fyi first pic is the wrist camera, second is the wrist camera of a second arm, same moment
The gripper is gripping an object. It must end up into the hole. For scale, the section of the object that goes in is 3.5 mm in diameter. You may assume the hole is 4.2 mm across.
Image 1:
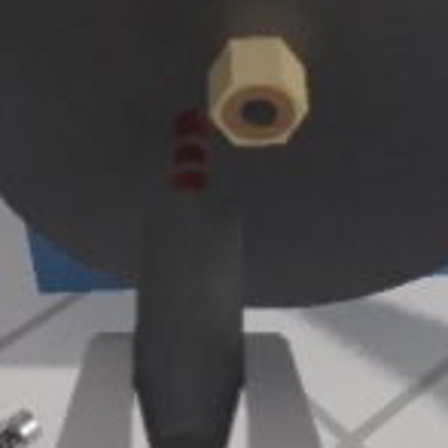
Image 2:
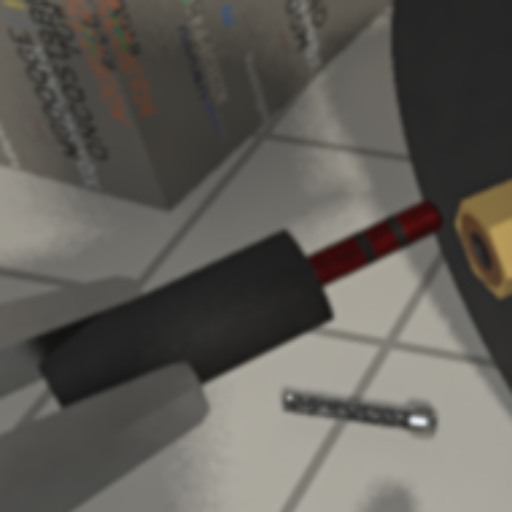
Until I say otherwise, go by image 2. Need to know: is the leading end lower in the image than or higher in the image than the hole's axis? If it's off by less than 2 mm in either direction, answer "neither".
higher

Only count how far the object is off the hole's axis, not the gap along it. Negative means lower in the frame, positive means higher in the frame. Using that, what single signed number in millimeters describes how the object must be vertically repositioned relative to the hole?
-5 mm

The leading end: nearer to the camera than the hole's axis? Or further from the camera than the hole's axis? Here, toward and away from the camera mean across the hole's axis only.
further

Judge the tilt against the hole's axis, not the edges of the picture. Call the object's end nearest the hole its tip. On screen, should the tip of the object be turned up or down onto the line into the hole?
down

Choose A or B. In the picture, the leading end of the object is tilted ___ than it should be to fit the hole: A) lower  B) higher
B

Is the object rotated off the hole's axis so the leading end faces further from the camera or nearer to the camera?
nearer

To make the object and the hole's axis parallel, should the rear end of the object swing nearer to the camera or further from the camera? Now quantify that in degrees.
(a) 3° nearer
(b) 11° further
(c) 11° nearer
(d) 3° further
a
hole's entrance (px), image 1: [258, 113]
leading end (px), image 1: [191, 118]
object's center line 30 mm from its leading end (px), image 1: [188, 364]
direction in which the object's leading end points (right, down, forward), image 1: [0.01, -0.69, 0.72]
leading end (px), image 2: [437, 212]
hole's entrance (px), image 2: [481, 250]
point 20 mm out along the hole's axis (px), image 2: [289, 336]
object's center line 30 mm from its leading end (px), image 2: [149, 352]
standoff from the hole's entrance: 1 mm
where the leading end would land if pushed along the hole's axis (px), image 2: [445, 209]
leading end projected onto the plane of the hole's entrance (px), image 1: [191, 112]
